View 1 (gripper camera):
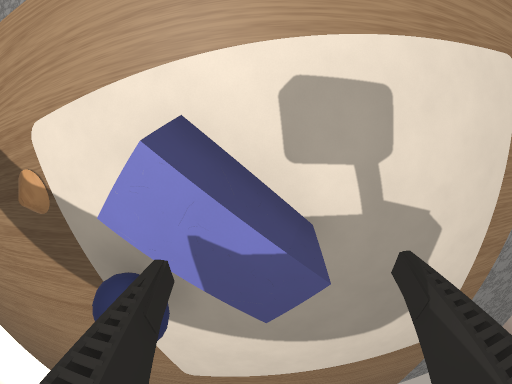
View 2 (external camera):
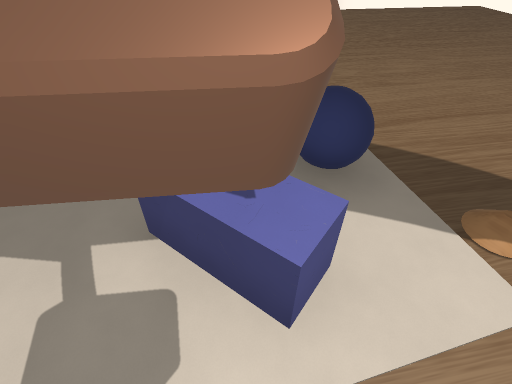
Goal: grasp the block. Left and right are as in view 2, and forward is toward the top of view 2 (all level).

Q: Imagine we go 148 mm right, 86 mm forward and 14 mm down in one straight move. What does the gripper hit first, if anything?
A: Nothing
